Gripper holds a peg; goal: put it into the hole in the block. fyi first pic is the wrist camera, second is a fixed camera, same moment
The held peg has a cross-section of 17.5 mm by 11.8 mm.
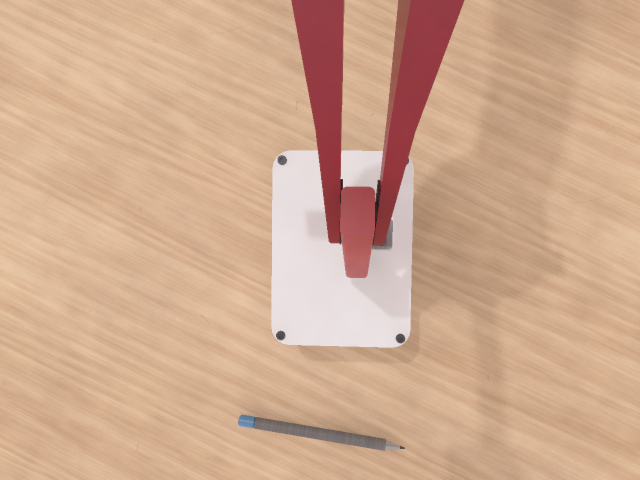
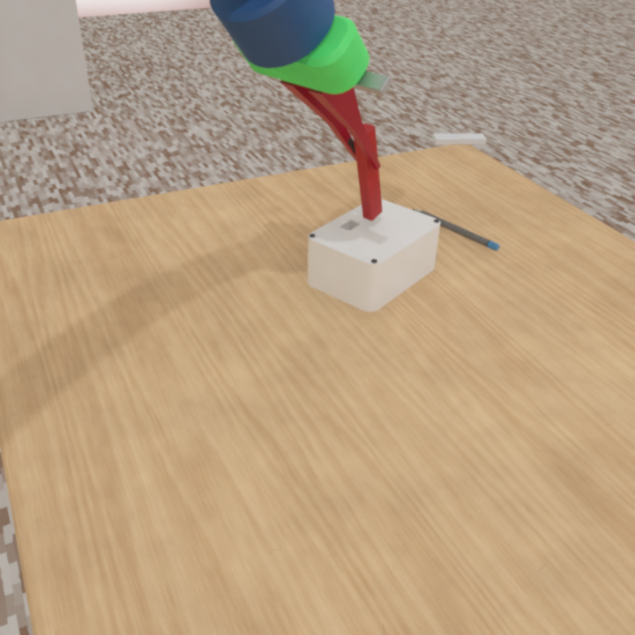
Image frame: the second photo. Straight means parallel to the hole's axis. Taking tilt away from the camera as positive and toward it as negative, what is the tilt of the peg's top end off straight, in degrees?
-15°
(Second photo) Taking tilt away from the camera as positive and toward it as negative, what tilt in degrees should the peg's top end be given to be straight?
+15°
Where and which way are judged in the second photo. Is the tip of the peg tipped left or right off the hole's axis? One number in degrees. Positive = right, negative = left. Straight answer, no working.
8
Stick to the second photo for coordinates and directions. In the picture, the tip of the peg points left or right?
right
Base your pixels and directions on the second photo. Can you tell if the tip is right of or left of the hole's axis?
right
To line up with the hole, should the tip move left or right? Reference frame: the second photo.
left
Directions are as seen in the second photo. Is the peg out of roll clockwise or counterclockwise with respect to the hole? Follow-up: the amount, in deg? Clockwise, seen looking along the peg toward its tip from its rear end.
clockwise, 1°
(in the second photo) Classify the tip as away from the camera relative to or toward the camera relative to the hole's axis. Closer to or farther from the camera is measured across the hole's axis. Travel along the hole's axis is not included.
away
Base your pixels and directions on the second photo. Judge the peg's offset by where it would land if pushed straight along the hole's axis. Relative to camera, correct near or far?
Near
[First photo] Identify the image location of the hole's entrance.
(381, 233)
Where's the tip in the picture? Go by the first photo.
(356, 261)
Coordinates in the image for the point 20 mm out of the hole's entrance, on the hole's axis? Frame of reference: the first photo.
(385, 234)
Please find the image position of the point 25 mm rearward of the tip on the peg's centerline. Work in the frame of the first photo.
(357, 251)
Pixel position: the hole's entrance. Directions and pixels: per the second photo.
(349, 224)
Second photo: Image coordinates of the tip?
(372, 213)
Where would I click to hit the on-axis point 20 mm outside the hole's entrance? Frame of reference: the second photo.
(351, 204)
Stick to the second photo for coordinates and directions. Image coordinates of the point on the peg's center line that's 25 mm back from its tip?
(370, 192)
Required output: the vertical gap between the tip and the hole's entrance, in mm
10.2 mm
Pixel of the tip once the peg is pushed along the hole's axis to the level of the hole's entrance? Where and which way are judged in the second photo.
(371, 223)
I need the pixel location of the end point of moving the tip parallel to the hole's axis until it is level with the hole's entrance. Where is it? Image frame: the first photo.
(356, 260)
